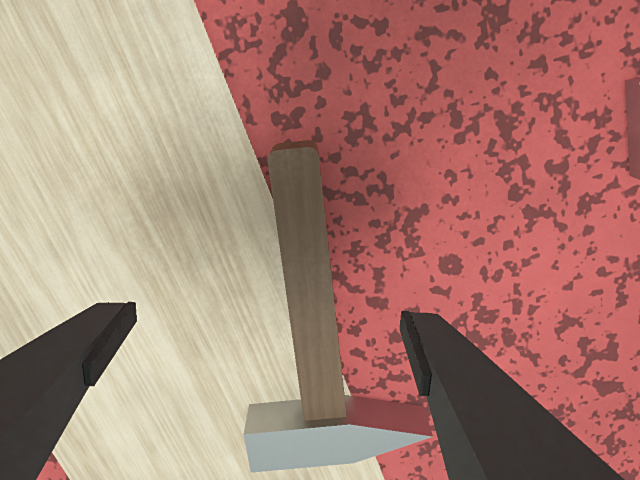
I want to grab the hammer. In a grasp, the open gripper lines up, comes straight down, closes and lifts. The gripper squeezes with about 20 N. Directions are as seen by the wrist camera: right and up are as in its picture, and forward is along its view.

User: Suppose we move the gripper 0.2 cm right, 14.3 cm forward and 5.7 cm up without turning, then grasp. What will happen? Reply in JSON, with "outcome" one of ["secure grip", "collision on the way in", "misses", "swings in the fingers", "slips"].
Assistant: {"outcome": "swings in the fingers"}

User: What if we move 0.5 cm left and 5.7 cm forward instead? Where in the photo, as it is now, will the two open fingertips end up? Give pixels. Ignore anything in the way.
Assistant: (174, 291) and (364, 297)

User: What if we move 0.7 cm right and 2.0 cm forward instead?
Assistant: (182, 301) and (413, 309)

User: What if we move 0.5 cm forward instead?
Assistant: (143, 308) and (397, 316)

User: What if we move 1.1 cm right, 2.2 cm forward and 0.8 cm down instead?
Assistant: (196, 327) and (425, 334)

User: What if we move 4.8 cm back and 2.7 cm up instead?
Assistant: (49, 199) and (437, 214)

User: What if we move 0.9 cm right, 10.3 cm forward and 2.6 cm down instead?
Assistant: (231, 338) and (386, 342)
